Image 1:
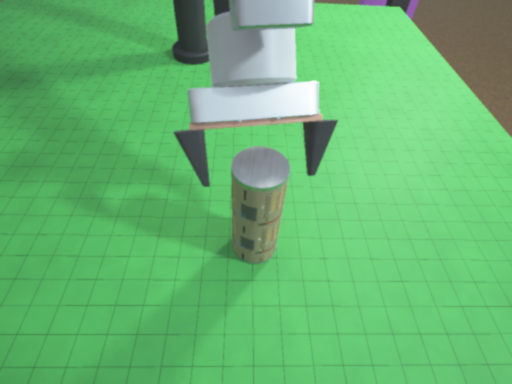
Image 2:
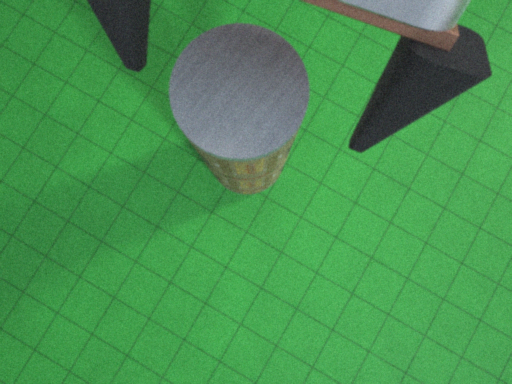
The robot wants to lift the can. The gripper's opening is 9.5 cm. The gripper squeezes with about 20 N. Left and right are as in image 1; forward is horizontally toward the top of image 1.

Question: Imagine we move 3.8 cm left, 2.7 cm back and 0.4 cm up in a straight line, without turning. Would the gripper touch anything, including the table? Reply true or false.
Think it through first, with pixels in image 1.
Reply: Path of the gripper's tip: (260, 180) to (217, 198)
Height above the table: 11.3 cm to 11.7 cm
After 2.5 cm, a finger hits the can at (287, 171).
Answer: true
